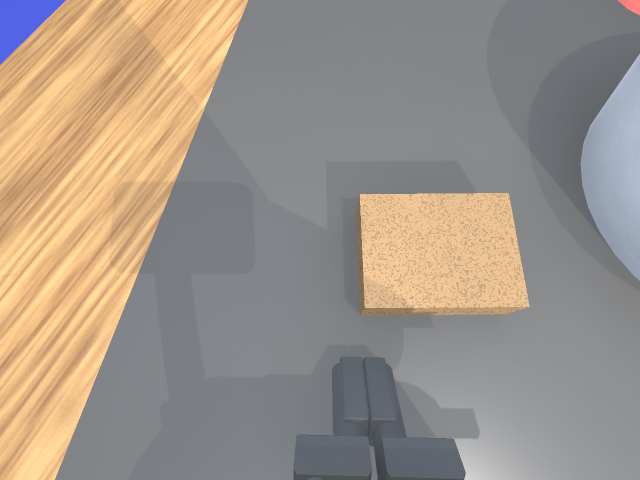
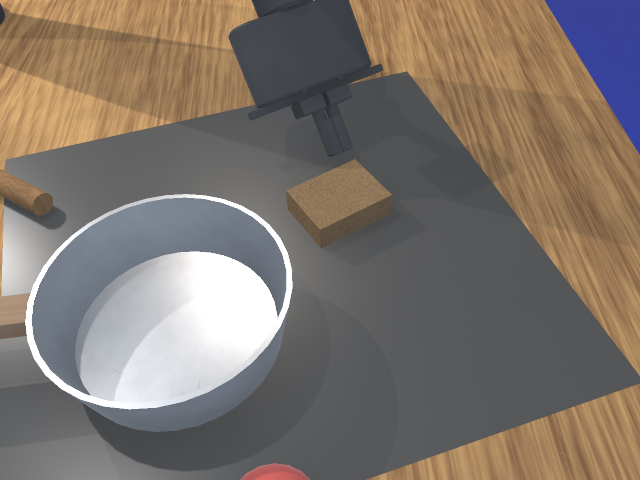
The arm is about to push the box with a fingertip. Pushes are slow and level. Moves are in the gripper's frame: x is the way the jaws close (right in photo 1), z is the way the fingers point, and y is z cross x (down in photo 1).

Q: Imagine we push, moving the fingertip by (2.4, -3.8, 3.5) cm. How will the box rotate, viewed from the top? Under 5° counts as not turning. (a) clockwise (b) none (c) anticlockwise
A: a
